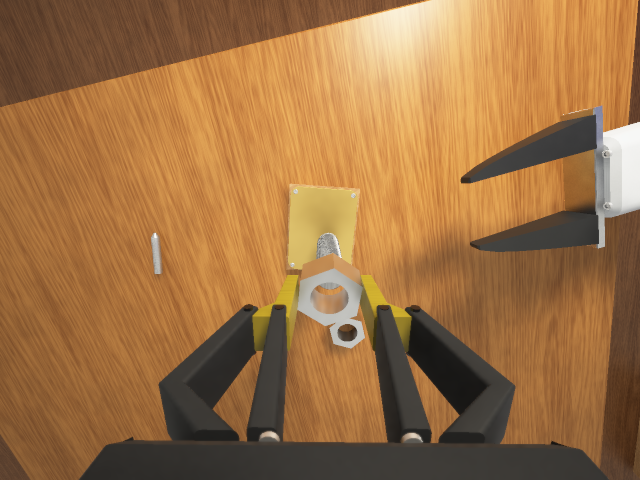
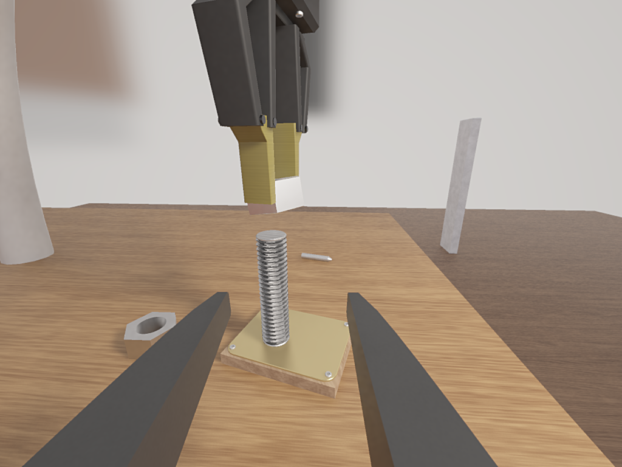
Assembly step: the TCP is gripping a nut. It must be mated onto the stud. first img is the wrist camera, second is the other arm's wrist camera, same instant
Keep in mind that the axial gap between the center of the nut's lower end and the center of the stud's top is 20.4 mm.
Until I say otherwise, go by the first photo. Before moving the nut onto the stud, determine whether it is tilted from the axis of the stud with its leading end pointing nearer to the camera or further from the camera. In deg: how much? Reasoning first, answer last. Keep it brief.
If it were straight, the nut would be seen about 24° from end-on
It's seen about 33° from end-on
Its rear end leans 33 - 24 = 9° further from the camera, so its leading end points nearer to the camera
=> 9° nearer
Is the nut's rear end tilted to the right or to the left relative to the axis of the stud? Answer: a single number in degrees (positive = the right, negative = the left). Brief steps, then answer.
Leading end at [329, 280]
20 mm back along its center line: [329, 298]
If it were straight, that would be at [329, 293]
The difference has a component of 0.6 px to the left
At about 1.6 px/mm, that's 0.6 / 1.6 = 0.4 mm
Its rear end leans asin(0.4 / 20) = 1° that way, so its leading end points to the right
=> -1
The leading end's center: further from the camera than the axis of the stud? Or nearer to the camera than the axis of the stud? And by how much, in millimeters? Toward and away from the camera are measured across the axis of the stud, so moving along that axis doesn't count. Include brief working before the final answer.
The first photo: leading end at [329, 280], stud at [330, 276]
The second photo: leading end at [277, 208], stud at [271, 234]
Let g be the gap along the axis, d the offset away from the first photo's camera, and s the offset to the right in the first photo
s ≈ -1.0 mm
In the first photo it looks 3.0 mm out along the axis: 0.39 g + 0.92 d + 0.01 s = 3.0
In the second photo it looks 19.0 mm out along the axis: 0.95 g + 0.11 d - 0.29 s = 19.0
Solving: g = 20.3 mm, d = -5.3 mm
=> 5.3 mm nearer
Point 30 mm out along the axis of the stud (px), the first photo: [331, 294]
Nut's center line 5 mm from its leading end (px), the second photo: [276, 201]
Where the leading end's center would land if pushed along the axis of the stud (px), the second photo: [278, 234]
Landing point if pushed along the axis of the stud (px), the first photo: [328, 269]
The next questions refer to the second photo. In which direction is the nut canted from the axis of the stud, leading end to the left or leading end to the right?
Right
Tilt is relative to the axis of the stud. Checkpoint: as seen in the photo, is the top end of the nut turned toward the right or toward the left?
left
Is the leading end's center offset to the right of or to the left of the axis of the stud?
Right
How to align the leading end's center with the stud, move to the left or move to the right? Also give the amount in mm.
5.4 mm left
